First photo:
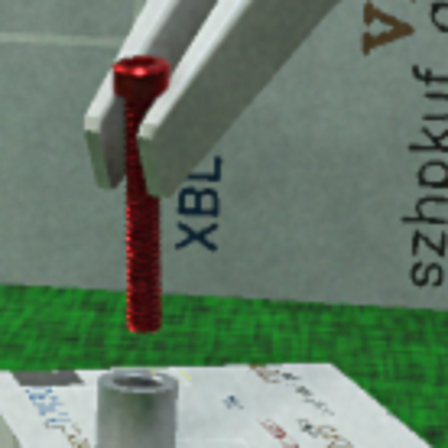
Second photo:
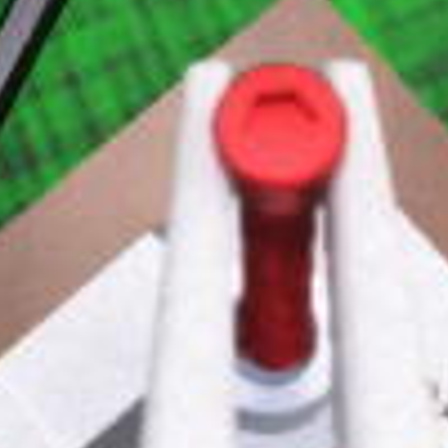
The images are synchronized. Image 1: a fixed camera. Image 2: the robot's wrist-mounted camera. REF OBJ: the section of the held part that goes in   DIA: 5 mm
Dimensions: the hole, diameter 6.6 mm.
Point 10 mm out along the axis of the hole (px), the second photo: (271,306)
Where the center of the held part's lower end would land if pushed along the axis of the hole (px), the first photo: (142,377)
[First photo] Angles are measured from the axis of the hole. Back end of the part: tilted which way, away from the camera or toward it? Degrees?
Toward the camera, 7.2°
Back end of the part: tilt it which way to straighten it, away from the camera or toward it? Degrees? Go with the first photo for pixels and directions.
Away from the camera, 7.2°
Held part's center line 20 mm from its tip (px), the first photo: (142,189)
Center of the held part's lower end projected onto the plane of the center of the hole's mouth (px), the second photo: (273,359)
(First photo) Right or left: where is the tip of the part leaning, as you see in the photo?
right
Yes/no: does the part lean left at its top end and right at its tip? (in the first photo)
yes
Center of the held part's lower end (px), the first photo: (144,327)
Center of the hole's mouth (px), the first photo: (138,380)
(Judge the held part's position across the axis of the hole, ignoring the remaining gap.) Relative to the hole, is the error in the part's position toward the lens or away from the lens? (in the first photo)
Away from the lens
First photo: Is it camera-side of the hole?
No.
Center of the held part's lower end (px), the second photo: (275,340)
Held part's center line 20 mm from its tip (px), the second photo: (277,236)
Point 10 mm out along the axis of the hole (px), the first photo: (141,310)
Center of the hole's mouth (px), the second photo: (269,334)
